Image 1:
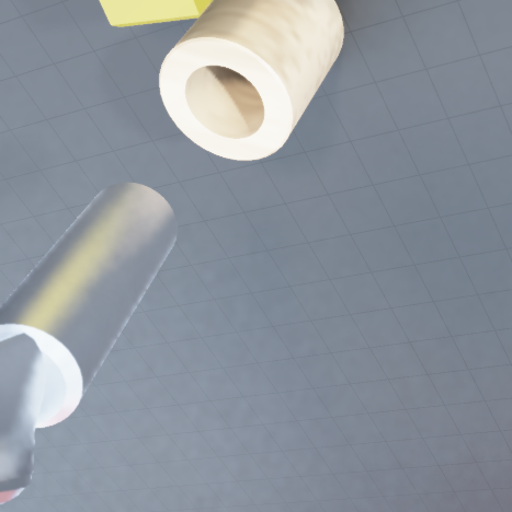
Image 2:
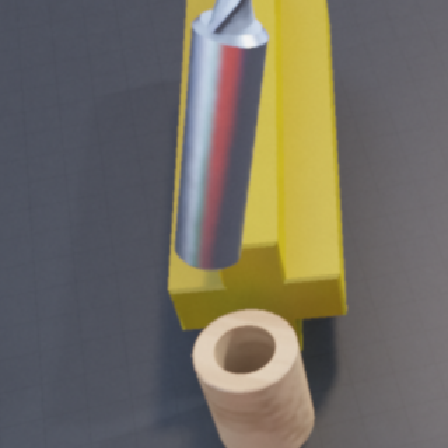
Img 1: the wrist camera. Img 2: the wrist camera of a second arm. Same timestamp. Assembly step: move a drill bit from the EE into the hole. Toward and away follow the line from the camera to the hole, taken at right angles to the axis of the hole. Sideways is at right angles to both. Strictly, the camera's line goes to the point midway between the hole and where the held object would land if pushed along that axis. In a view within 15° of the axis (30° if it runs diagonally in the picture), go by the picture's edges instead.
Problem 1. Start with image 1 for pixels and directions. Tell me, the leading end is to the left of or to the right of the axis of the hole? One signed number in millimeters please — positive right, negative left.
-0.4
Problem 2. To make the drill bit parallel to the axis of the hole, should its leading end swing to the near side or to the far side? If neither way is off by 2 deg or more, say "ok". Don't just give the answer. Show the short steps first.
If it were straight, the drill bit would be seen about 48° from end-on
It's seen about 27° from end-on
Its back end leans 48 - 27 = 21° to the near side, so its leading end points to the far side
Answer: near side
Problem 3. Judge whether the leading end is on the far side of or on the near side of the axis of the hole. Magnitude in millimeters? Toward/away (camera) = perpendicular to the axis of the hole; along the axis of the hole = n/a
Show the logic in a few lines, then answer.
Image 1: leading end at (135, 221), hole at (224, 102)
Image 2: leading end at (207, 256), hole at (244, 349)
Let g be the gap along the axis, d the offset away from image 1's camera, and s the offset to the right in image 1
s ≈ -0.4 mm
In image 1 it looks 20.9 mm out along the axis: 0.65 g + 0.76 d = 20.9
In image 2 it looks 18.9 mm out along the axis: 0.64 g - 0.34 d - 0.69 s = 18.9
Solving: g = 30.1 mm, d = 1.8 mm
Answer: far side, 1.8 mm
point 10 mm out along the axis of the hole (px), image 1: (199, 137)
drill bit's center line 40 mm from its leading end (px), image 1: (35, 358)
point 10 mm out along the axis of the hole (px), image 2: (235, 319)
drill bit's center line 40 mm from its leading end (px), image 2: (228, 54)
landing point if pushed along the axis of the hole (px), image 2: (237, 352)
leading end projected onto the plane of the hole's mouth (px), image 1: (217, 107)
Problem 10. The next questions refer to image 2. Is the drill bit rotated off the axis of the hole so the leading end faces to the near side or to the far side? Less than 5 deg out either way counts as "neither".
near side
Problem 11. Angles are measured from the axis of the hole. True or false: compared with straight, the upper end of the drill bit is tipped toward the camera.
False
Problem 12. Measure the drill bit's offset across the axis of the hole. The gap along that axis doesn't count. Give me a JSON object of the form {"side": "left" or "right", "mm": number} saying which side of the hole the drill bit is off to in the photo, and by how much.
{"side": "left", "mm": 1.8}
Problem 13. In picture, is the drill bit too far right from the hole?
No
